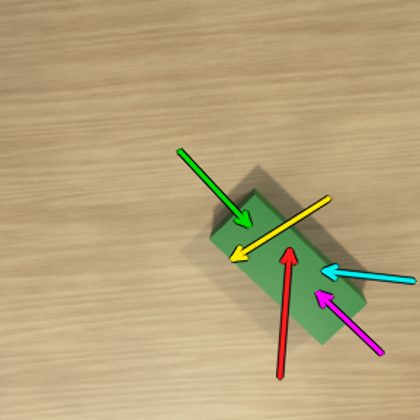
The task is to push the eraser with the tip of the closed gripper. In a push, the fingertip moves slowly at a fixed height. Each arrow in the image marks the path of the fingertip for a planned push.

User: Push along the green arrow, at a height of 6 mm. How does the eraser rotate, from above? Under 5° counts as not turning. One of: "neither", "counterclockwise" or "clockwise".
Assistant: neither
